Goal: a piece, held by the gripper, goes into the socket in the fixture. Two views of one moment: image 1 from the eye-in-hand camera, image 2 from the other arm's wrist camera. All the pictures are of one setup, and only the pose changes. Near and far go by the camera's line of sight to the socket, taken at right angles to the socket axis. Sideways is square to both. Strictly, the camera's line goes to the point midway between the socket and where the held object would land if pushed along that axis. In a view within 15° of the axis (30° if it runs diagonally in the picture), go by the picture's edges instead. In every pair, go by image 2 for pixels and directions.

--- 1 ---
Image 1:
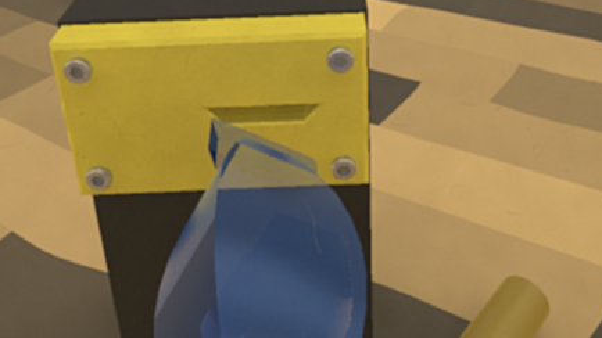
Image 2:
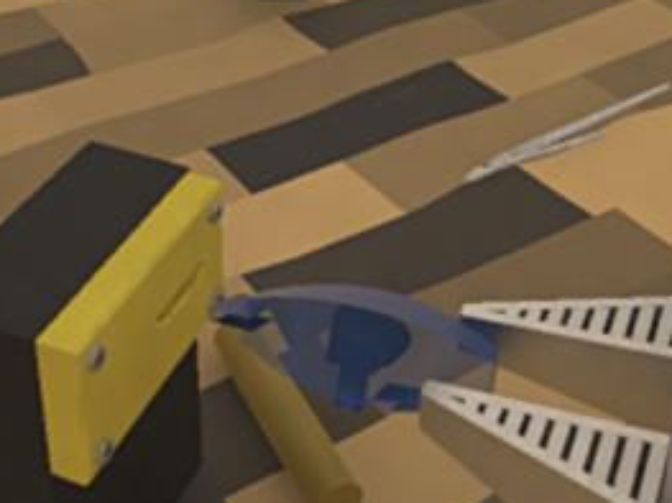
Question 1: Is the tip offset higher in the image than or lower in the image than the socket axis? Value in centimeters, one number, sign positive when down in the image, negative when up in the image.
-0.01

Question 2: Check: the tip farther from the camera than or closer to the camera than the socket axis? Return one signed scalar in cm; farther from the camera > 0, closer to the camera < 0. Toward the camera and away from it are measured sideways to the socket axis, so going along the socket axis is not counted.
0.01

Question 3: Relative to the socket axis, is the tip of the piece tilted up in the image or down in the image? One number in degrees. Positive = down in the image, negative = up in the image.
3

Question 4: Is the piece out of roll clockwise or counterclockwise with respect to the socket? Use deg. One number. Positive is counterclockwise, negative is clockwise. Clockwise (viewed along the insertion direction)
-31

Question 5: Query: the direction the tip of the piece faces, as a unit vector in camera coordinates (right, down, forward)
[-0.94, -0.15, 0.30]

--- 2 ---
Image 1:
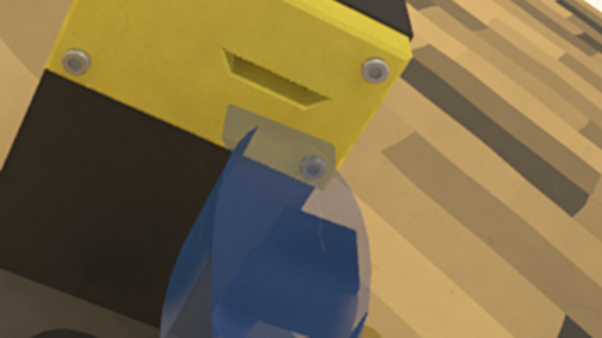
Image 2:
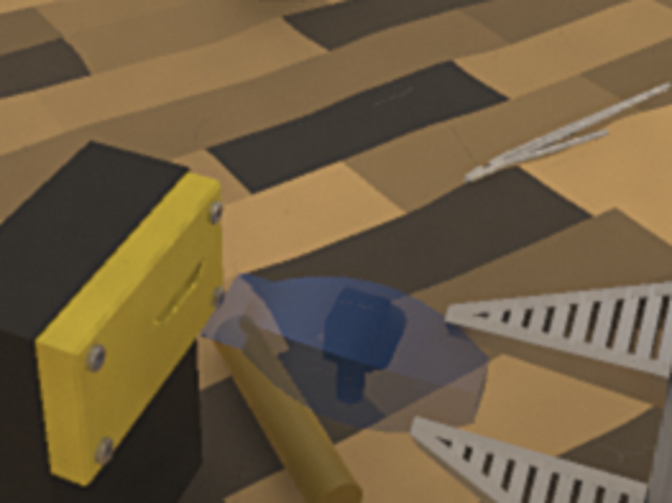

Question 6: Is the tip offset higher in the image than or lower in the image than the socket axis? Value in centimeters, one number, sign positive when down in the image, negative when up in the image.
0.01

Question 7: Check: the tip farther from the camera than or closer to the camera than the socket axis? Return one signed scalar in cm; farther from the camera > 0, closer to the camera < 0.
0.61

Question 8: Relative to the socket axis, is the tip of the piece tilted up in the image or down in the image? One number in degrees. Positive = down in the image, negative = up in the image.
0

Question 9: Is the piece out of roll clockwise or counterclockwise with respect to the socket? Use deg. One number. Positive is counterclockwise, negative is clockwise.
2

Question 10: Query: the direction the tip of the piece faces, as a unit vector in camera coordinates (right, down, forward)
[-0.93, -0.20, 0.30]

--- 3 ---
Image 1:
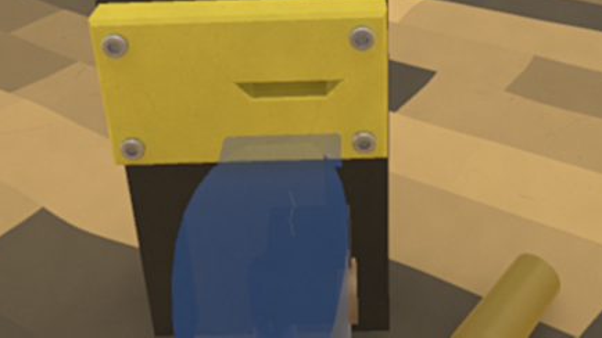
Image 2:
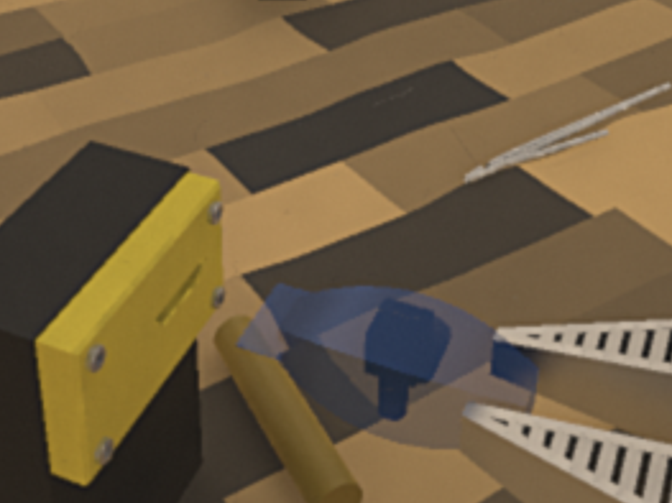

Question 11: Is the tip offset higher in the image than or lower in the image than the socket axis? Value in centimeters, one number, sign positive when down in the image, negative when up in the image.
0.00

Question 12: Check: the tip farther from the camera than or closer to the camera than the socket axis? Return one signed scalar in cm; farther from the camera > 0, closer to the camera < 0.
0.00

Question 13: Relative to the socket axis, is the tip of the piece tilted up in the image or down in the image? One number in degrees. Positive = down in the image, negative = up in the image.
0

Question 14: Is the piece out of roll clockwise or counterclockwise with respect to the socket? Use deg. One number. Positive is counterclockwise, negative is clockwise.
0

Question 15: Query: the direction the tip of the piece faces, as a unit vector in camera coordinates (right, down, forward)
[-0.92, -0.18, 0.35]
